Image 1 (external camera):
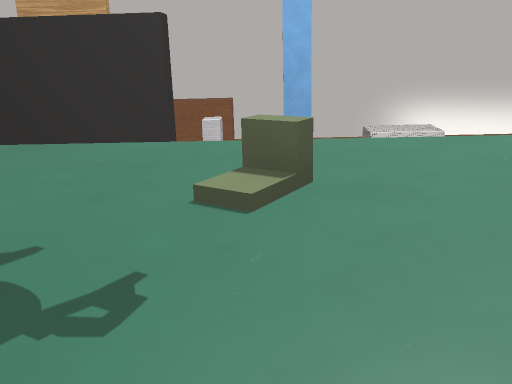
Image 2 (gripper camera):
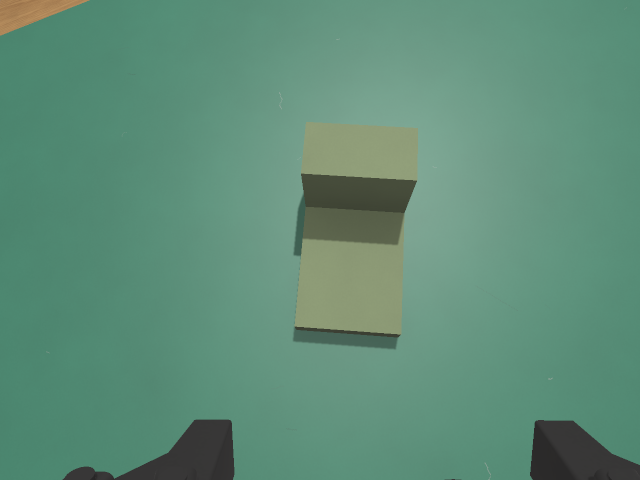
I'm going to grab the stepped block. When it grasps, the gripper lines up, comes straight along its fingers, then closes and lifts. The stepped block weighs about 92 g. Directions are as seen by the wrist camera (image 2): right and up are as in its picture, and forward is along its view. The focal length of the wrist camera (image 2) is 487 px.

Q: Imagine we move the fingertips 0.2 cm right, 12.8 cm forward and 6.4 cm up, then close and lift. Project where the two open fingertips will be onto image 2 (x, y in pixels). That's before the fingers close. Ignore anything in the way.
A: (286, 194) and (417, 192)

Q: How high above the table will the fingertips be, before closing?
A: 3.3 cm

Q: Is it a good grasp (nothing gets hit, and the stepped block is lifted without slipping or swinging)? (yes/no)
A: yes

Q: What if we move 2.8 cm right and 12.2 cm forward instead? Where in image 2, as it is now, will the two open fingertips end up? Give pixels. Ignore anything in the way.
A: (342, 333) and (477, 333)

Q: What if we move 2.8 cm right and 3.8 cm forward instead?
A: (355, 390) and (572, 390)
